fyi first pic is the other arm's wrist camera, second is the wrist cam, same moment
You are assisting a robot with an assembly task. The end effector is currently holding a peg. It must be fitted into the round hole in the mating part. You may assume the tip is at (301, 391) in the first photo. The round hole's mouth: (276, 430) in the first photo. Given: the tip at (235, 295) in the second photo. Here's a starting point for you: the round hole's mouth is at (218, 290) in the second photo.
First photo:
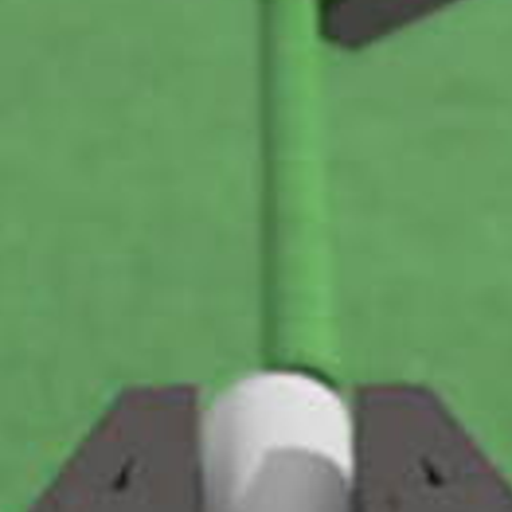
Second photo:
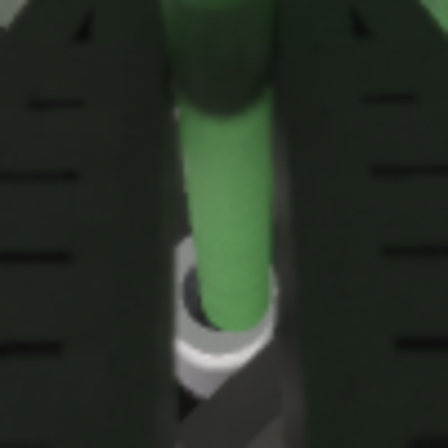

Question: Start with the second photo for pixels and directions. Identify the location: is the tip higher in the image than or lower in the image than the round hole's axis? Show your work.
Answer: Tip at (235, 295), round hole at (218, 290)
Gap along the axis ≈ 3.7 mm
Pushed straight in, it lands at (235, 305)
Its miss has a component of 14.9 px toward the bottom of the picture
Scale that way ≈ 15.37 px/mm
Offset = 14.9 / 15.37 = 1.0 mm
Answer: lower
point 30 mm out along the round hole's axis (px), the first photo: (272, 139)
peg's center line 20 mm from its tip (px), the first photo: (293, 191)
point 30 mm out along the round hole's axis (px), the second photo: (214, 187)
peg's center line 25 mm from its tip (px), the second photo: (230, 212)
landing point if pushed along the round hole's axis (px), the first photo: (302, 434)
